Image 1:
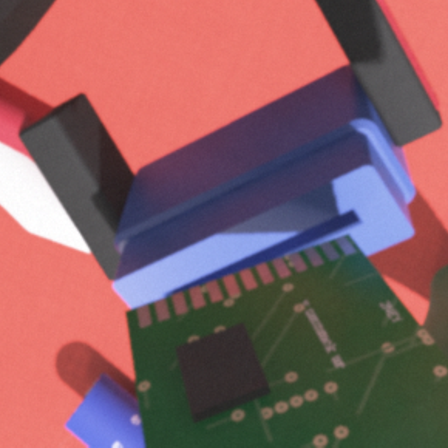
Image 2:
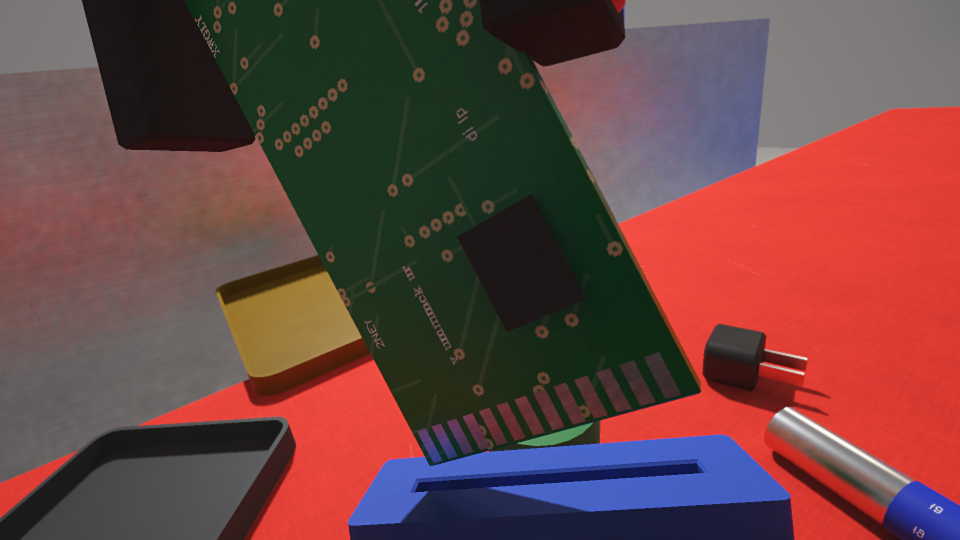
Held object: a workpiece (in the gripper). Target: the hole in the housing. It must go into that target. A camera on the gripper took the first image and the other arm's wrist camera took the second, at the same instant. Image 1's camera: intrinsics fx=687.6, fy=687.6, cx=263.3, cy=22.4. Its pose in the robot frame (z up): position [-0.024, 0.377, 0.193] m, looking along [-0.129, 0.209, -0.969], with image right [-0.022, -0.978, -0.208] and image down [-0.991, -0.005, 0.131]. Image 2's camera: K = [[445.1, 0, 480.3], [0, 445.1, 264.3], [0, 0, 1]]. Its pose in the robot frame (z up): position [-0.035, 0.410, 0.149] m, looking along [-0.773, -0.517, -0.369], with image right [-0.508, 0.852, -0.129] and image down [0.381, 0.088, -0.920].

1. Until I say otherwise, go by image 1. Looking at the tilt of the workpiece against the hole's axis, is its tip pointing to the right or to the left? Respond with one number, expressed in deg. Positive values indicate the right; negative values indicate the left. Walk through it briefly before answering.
Tip at (241, 275)
20 mm back along its center line: (297, 400)
If it were straight, that would be at (230, 440)
The difference has a component of 65.1 px to the right
At about 11.18 px/mm, that's 65.1 / 11.18 = 5.8 mm
Its tail end leans asin(5.8 / 20) = 17° that way, so its tip points to the left
So: -17
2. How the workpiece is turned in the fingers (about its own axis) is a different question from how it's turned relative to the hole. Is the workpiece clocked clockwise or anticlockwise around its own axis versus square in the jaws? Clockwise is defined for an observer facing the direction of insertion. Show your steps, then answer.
Across its tip, its midline runs from (126, 315) to (349, 238)
Square in the fingers, that would run from (125, 313) to (349, 240)
So it's rolled about 2° anticlockwise
So: anticlockwise
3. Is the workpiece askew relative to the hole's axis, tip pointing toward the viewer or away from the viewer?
away
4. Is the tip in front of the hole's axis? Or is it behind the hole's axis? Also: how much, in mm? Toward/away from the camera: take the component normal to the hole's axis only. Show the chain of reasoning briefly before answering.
Image 1: tip at (241, 275), hole at (259, 259)
Image 2: tip at (547, 431), hole at (553, 475)
Let g be the gap along the axis, d the offset away from image 1's camera, and s the offset to the right in image 1
s ≈ -2.0 mm
In image 1 it looks 1.8 mm out along the axis: 0.68 g + 0.73 d + 0.01 s = 1.8
In image 2 it looks -0.1 mm across the axis (right is positive): 0.55 d - 0.83 s = -0.1
Solving: g = 6.1 mm, d = -3.2 mm
So: in front, 3.2 mm
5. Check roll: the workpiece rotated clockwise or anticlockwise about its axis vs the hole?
clockwise
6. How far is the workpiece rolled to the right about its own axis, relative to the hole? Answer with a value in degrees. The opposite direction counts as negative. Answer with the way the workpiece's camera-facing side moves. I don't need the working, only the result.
+21
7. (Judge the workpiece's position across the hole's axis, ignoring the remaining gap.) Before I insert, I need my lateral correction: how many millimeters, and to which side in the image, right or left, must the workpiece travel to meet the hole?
2.0 mm, right
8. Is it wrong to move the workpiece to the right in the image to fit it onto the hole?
No
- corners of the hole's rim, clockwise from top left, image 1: (163, 295), (352, 210), (360, 222), (172, 305)
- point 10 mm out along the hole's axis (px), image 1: (256, 323)
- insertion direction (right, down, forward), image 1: [0.02, -0.40, 0.91]
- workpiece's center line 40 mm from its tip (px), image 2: (338, 33)
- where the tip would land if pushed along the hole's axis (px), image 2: (554, 497)
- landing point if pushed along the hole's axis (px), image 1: (244, 239)
